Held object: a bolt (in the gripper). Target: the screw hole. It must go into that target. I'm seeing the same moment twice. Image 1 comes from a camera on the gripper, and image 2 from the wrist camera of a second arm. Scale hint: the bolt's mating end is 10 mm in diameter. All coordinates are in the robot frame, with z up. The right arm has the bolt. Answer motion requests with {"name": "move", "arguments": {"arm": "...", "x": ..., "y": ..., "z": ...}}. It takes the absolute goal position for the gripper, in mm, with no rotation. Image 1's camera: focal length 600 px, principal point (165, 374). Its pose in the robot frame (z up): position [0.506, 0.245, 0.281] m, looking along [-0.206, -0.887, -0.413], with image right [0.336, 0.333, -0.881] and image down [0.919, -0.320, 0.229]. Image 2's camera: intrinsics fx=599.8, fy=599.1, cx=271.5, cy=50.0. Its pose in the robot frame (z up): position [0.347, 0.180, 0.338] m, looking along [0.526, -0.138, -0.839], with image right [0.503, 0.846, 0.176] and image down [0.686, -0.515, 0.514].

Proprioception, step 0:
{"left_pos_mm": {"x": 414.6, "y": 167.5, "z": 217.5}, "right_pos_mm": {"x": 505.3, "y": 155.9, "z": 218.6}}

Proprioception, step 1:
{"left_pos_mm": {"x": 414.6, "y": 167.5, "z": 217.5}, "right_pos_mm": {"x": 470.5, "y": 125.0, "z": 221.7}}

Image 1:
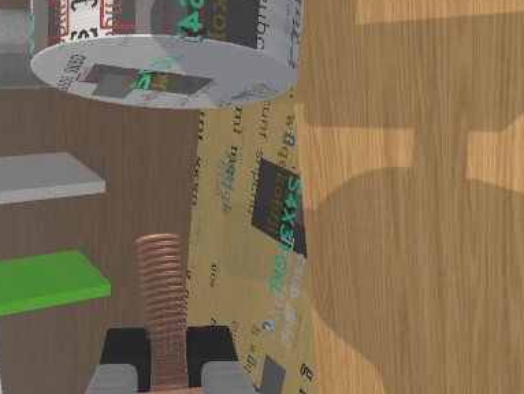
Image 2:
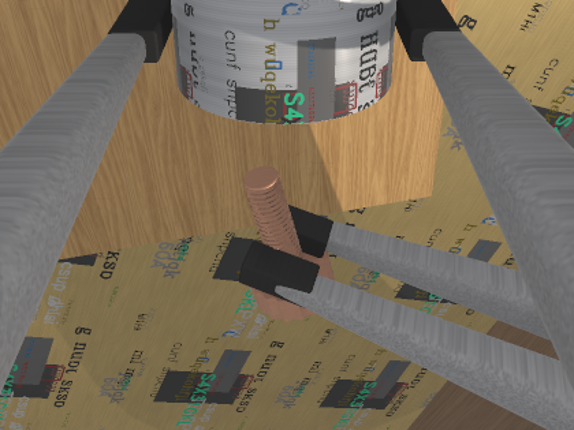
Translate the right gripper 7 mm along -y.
{"name": "move", "arguments": {"arm": "right", "x": 470.5, "y": 118.0, "z": 221.7}}
